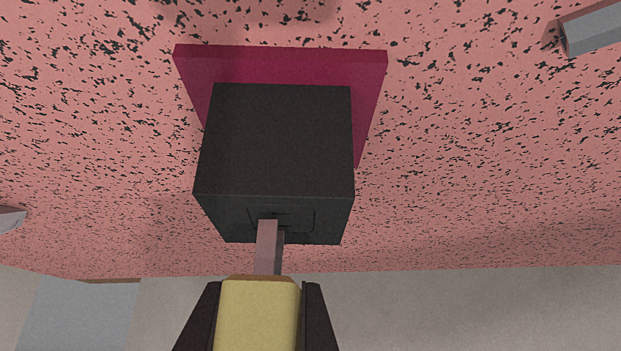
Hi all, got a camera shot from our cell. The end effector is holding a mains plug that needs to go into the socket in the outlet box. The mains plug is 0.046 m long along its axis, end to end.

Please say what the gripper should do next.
Tilt the mains plug's rear end 3° closer to the camera, pivoting on its tip. Roll it 6° clockwise, as seen from its rear end. Shift the mains plug 3.4 mm right and 3.5 mm farther from the camera. Then slide it straight in.
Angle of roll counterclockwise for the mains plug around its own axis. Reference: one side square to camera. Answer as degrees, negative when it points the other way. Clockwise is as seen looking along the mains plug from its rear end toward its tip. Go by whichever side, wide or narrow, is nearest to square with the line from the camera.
13
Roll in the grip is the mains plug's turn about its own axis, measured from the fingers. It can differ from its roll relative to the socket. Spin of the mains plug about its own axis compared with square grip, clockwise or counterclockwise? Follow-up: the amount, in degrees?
7° counterclockwise
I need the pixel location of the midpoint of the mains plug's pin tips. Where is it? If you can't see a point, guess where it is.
[272, 224]
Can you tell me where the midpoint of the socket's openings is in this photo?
[282, 220]
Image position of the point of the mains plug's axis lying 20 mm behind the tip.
[267, 284]
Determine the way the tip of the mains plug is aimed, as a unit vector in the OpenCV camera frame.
[0.04, -0.90, 0.42]
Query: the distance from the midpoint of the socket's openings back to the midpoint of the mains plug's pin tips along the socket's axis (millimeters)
3.1
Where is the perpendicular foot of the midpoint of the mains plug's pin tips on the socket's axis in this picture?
[281, 228]
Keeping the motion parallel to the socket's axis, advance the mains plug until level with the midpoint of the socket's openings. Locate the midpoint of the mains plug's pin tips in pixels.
[273, 216]
